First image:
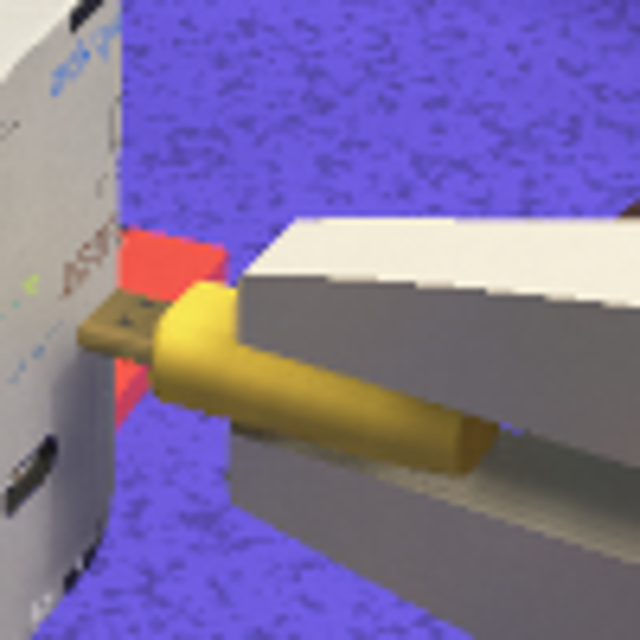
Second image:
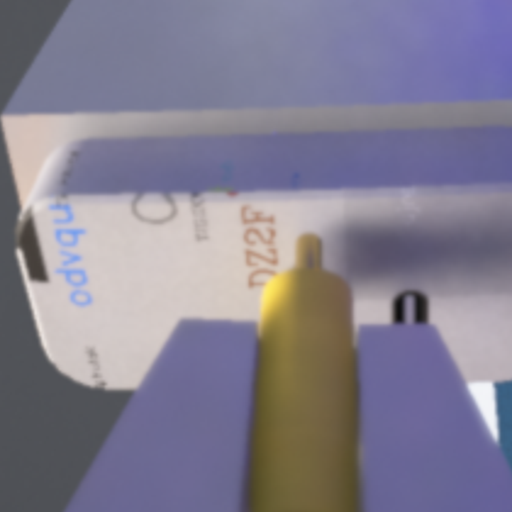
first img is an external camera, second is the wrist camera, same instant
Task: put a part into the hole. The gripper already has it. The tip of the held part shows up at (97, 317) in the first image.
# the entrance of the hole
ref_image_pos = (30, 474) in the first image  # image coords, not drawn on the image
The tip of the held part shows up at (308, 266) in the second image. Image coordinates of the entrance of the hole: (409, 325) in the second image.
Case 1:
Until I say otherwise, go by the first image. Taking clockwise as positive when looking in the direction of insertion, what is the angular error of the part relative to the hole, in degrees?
3.8°
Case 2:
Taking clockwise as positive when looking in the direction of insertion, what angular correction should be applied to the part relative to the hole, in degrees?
-3.8°
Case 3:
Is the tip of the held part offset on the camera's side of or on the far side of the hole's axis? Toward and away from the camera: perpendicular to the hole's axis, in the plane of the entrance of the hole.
far side
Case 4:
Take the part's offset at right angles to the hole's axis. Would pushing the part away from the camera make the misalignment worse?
Yes
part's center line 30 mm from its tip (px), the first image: (449, 413)
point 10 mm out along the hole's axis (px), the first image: (145, 507)
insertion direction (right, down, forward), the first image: [-0.87, -0.18, 0.46]
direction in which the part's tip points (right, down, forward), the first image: [-0.87, -0.18, 0.45]
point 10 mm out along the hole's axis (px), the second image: (416, 396)
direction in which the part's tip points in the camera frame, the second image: [0.03, -0.45, 0.89]
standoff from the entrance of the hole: 1.3 mm
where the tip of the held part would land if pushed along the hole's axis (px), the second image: (308, 257)
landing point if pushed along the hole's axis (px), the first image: (82, 313)
